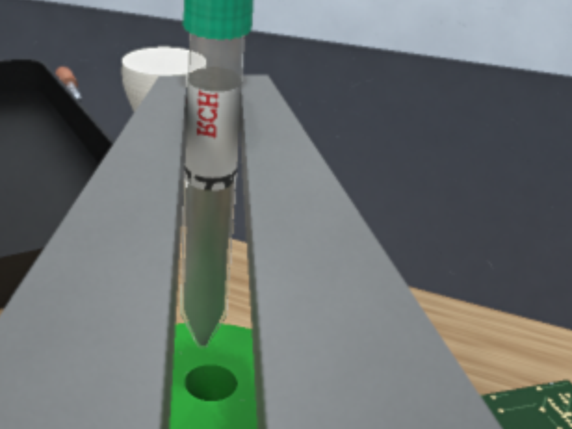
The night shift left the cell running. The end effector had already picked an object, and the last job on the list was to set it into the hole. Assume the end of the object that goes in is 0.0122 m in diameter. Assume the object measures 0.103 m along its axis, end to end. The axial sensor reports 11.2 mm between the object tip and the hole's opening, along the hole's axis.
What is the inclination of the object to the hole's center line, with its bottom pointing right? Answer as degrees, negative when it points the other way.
-1
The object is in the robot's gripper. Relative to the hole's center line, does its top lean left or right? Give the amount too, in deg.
right, 1°
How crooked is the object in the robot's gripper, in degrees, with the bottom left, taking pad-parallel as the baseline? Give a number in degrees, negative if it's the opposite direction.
2
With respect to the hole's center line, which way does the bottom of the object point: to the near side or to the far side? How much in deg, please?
far side, 7°
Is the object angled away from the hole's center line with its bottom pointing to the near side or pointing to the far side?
far side
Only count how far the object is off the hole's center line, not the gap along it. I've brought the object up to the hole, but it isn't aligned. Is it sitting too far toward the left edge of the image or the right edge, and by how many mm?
The left edge, 2.6 mm
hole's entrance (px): [210, 382]
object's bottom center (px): [202, 344]
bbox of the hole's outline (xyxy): [184, 364, 237, 401]
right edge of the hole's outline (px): [237, 383]
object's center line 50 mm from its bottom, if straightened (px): [207, 165]
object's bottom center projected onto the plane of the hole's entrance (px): [201, 381]
